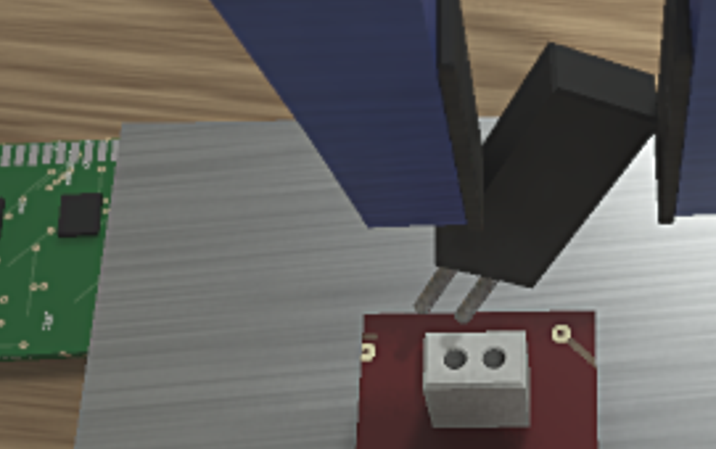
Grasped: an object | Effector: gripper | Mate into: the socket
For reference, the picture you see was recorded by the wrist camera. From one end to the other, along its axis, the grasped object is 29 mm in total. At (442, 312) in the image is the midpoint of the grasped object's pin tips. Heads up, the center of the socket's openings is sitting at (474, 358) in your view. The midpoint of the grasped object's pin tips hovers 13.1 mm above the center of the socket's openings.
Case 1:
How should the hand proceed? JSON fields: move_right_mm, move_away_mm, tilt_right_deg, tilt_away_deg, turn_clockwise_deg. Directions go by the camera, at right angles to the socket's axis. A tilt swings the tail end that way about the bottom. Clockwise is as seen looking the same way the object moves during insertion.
{"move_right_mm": 1.9, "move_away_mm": 1.9, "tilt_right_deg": -28, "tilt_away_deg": -2, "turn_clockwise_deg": 1}

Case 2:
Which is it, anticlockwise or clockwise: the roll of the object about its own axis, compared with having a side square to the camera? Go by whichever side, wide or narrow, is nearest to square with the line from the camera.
Anticlockwise
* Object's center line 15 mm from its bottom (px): (519, 203)
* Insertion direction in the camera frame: [0.01, 0.42, 0.91]
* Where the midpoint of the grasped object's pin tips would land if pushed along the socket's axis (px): (456, 381)
